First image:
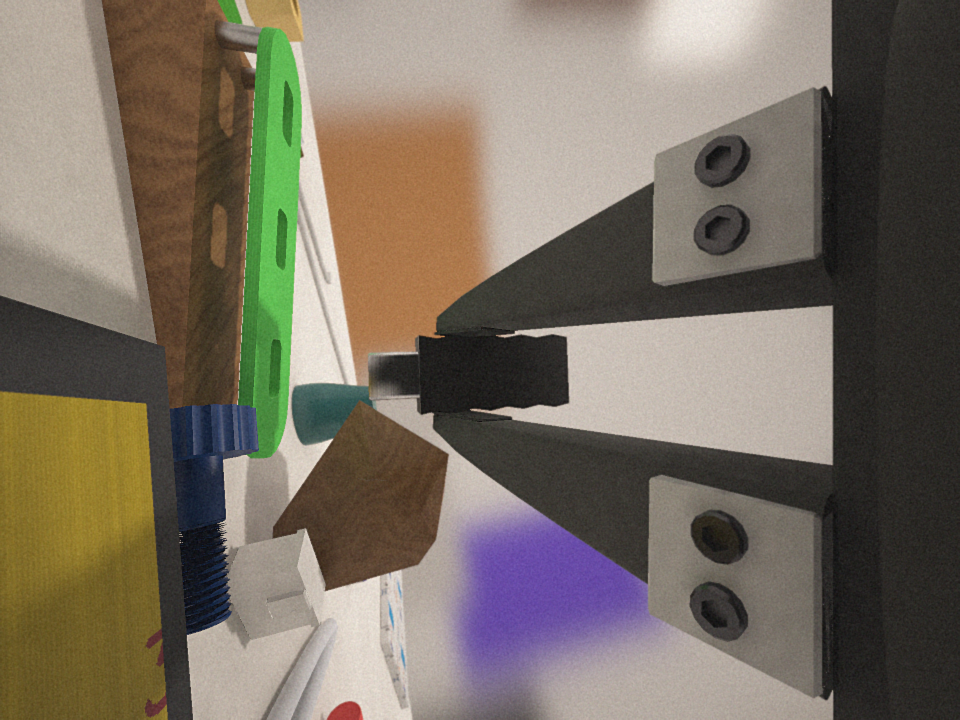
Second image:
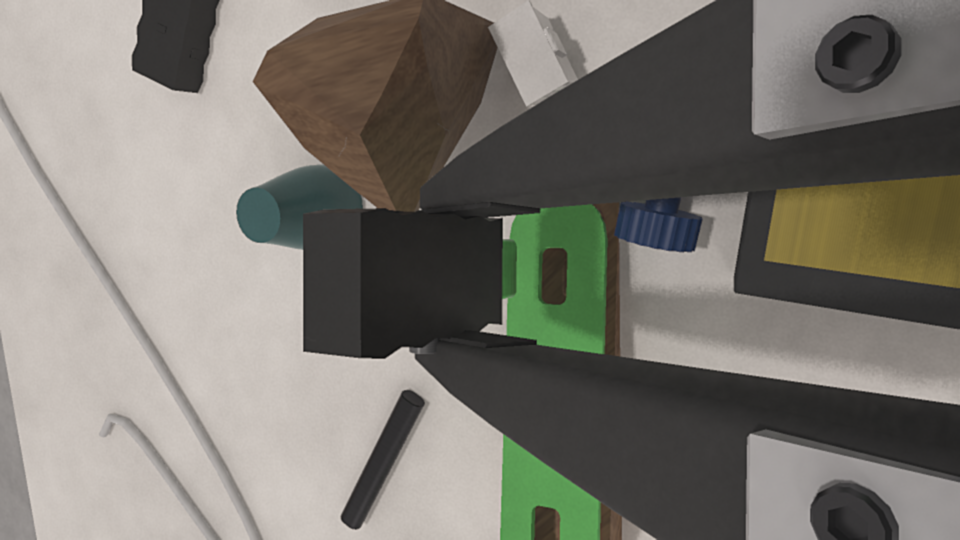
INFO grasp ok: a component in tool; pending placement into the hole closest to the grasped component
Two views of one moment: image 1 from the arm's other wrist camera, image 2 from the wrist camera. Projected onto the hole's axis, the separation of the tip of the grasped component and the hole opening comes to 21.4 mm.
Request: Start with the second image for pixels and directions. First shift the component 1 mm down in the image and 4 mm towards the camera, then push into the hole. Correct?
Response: No. Swing the component's back end 3.7° up in the image and 4.6° towards the camera, pivoting on its tip. Then make that move, and slide it straight in.
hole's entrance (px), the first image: (275, 368)
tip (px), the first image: (368, 376)
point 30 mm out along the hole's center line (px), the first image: (401, 372)
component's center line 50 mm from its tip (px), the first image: (544, 370)
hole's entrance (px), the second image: (552, 275)
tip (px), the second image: (505, 268)
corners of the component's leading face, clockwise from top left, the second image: (494, 240), (516, 240), (516, 296), (494, 295)
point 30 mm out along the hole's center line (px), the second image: (511, 274)
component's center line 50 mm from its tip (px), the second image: (355, 282)
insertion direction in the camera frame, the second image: [0.38, 0.04, 0.93]
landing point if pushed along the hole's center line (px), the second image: (535, 269)
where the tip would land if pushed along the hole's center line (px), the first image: (281, 374)
